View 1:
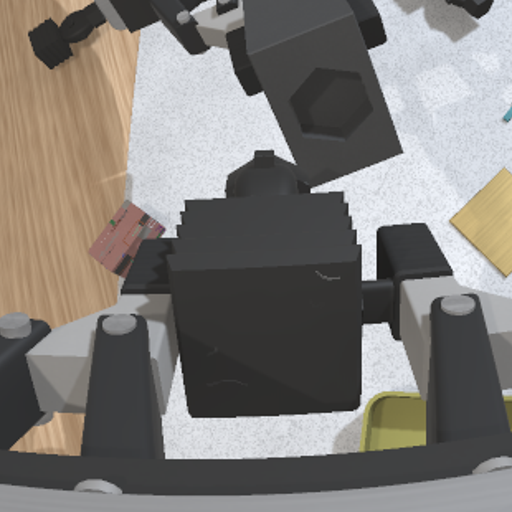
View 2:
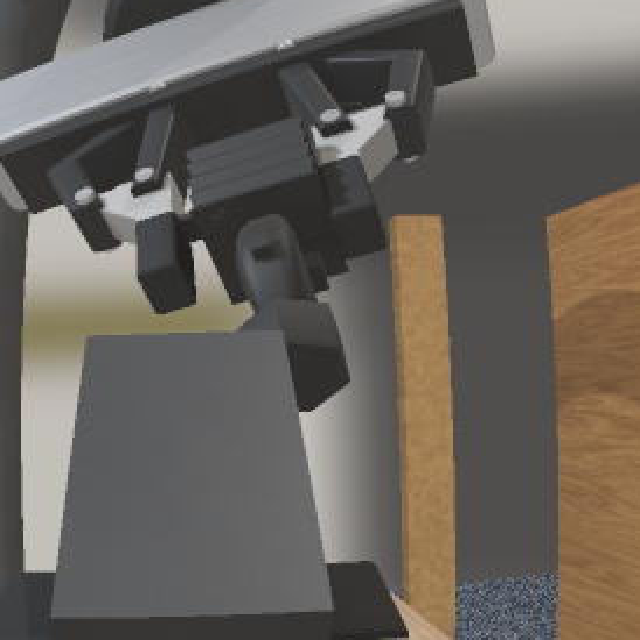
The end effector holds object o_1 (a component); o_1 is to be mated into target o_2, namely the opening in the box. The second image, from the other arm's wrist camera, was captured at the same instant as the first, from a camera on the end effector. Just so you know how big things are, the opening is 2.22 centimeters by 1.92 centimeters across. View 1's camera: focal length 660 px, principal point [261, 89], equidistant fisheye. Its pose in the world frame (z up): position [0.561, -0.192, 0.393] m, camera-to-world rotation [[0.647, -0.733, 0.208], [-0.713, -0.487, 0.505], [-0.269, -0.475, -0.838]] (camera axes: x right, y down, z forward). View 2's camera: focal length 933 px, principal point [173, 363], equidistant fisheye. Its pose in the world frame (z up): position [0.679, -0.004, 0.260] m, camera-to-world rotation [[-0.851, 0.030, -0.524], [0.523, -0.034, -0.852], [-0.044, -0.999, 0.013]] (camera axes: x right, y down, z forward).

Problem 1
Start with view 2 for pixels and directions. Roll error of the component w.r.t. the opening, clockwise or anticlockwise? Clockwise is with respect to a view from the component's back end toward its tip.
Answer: clockwise

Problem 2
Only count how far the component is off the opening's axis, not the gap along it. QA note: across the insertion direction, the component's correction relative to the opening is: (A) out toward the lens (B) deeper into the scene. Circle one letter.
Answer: A

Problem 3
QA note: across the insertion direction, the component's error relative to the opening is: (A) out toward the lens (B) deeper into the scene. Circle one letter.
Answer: B

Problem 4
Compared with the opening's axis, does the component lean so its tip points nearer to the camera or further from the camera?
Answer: further
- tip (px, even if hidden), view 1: [268, 192]
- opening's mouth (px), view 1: [331, 105]
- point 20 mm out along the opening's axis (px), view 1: [344, 143]
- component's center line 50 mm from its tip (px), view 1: [269, 304]
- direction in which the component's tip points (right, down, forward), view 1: [0.01, -0.20, 0.98]
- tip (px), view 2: [296, 378]
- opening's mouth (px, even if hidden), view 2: [185, 447]
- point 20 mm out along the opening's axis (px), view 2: [183, 373]
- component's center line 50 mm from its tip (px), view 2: [266, 208]
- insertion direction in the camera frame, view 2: [0.00, 0.56, -0.83]
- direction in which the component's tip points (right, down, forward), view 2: [0.03, 0.72, -0.69]
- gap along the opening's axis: 22.4 mm
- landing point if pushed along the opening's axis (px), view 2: [312, 460]
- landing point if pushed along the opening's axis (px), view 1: [263, 145]
